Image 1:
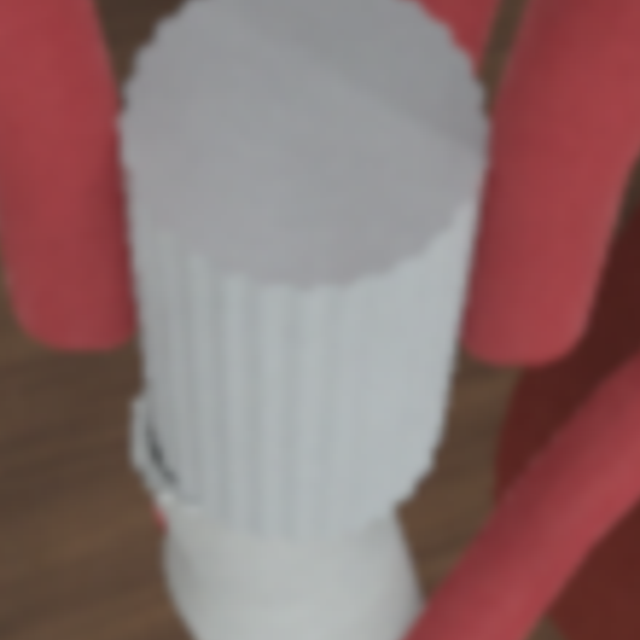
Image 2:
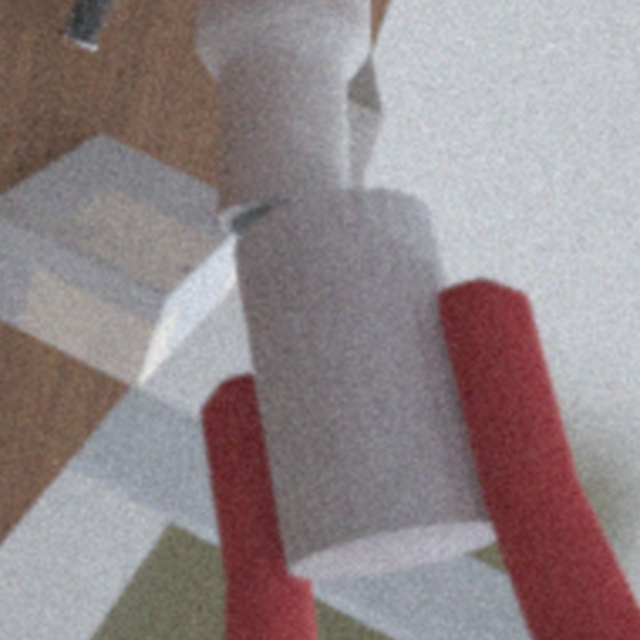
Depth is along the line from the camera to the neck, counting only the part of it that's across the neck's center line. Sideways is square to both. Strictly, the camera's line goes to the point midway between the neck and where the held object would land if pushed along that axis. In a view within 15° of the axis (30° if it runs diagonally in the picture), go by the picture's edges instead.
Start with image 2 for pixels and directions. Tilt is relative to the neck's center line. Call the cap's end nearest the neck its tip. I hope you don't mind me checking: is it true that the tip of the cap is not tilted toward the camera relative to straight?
Yes
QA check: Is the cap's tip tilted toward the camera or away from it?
The tip is tilted 6.0° away from the camera.
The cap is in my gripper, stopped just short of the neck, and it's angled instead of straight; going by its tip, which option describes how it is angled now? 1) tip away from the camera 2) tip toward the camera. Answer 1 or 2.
1
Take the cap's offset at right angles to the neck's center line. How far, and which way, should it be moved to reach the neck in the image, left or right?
5 mm left
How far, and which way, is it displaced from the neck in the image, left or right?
5 mm right
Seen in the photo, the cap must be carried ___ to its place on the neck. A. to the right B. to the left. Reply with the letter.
B
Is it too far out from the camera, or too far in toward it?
Too far in toward the camera, 3 mm.
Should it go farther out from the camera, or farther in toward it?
Farther out from the camera, 3 mm.
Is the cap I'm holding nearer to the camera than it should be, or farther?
It's nearer than it should be.
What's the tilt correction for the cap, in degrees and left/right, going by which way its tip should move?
10.0° right
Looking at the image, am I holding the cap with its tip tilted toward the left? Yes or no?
Yes
